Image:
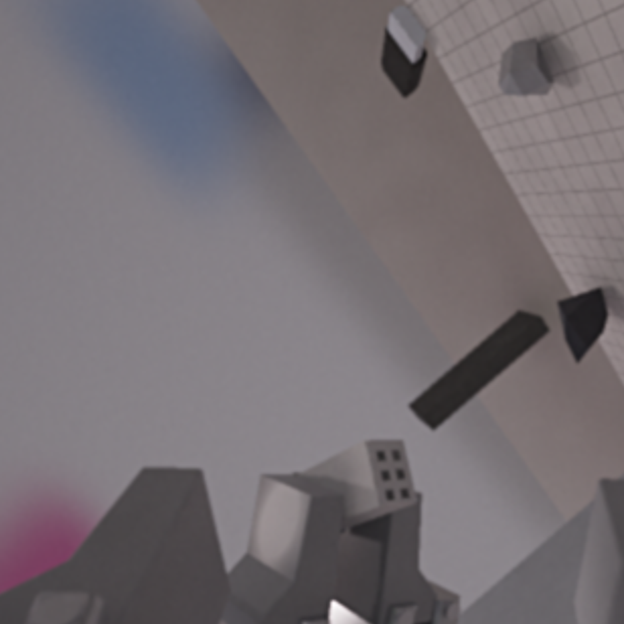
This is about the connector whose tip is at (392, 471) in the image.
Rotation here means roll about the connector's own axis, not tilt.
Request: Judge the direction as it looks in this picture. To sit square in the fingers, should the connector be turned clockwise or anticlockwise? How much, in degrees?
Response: Clockwise, 4°
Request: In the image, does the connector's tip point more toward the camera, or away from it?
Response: Toward
